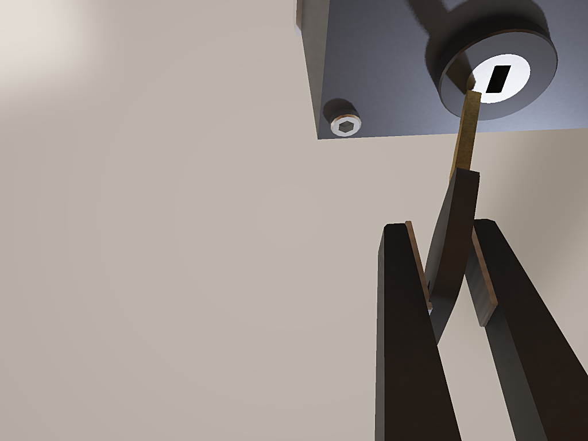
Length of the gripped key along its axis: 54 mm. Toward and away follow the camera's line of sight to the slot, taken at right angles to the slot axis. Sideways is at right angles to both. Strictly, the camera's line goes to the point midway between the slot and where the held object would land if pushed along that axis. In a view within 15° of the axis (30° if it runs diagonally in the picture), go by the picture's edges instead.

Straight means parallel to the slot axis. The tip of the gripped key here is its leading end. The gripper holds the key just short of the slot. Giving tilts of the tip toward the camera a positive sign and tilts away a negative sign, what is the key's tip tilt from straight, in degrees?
-12°
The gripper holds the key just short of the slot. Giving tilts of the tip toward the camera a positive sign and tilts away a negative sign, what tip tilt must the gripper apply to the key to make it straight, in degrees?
+12°
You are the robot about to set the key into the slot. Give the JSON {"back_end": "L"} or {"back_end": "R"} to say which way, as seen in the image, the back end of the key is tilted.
{"back_end": "L"}
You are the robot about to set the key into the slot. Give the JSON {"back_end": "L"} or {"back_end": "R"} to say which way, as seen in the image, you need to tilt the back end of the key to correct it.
{"back_end": "R"}
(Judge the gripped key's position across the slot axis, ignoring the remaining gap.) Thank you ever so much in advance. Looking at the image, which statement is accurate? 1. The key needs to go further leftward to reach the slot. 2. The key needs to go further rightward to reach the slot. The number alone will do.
2
